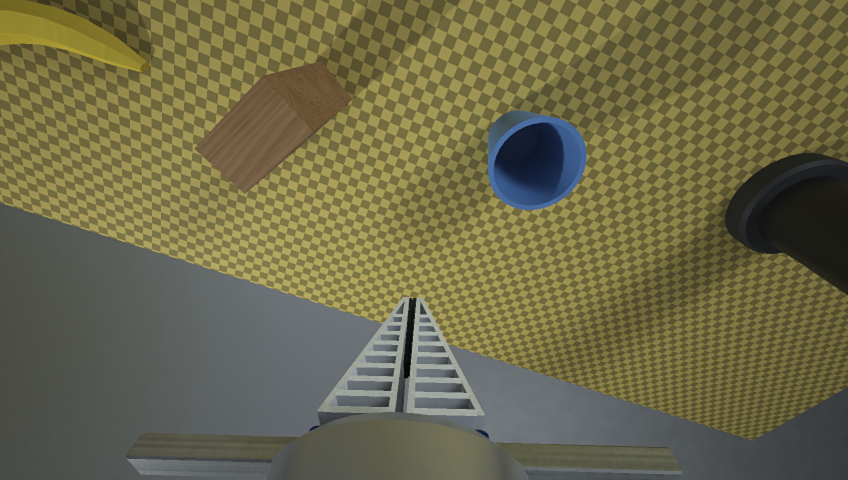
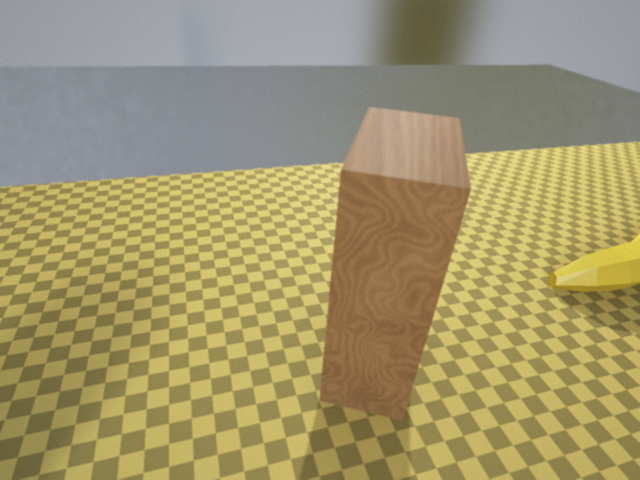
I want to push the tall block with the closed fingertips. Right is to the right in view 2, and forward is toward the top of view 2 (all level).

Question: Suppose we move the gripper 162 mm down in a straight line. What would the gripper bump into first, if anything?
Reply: Nothing
